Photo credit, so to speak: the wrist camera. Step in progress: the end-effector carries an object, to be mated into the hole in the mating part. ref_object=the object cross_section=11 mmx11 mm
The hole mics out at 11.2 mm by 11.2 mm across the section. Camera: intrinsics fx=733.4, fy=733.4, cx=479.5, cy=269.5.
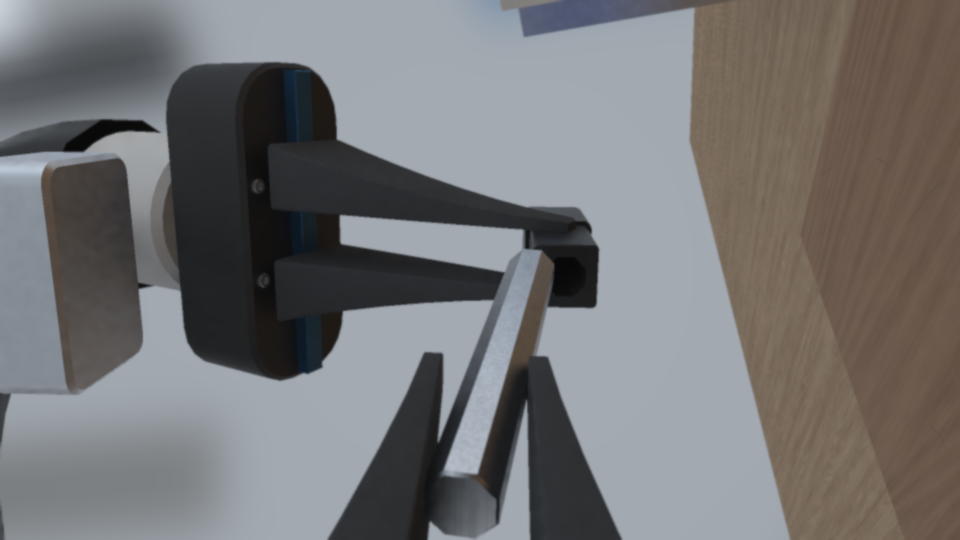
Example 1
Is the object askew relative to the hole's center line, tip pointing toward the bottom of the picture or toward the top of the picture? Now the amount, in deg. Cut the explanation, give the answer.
Up, 9 degrees
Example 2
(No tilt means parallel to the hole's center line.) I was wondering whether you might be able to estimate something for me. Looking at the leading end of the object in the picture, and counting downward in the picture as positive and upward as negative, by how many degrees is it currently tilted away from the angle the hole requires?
-9°
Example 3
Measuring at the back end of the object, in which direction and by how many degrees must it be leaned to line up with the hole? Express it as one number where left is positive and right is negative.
-8°
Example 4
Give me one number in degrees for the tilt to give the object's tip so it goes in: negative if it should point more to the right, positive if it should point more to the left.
+8°
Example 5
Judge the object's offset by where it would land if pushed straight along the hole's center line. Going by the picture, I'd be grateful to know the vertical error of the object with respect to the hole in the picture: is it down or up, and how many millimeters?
Up, 6.6 mm
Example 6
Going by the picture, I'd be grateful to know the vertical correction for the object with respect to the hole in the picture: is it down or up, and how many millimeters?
Down, 6.6 mm
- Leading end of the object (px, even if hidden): [531, 269]
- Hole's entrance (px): [565, 276]
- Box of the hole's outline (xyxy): [544, 256, 586, 296]
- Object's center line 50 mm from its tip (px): [501, 369]
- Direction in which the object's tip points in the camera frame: [0.18, -0.37, 0.91]
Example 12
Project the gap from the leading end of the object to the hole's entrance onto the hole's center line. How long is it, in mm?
Can't tell exactly from nearly end-on: roughly 10 to 32 mm. A side view would help.
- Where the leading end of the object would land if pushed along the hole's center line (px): [529, 252]
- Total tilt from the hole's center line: 12 degrees
